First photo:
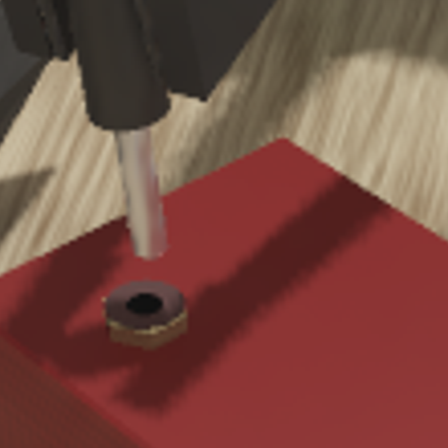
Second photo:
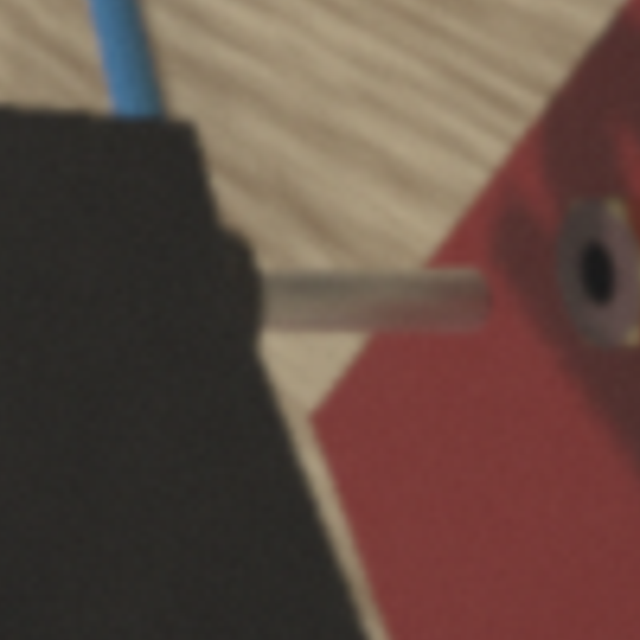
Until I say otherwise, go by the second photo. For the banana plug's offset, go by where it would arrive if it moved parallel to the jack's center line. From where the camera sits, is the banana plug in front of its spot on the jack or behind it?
behind

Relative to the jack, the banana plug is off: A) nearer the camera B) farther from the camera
B

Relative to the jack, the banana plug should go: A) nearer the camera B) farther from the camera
A

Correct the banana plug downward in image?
No

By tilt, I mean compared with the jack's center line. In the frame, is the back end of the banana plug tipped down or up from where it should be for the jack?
up

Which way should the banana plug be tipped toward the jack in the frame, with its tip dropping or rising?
rising

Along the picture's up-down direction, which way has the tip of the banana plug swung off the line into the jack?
Downward
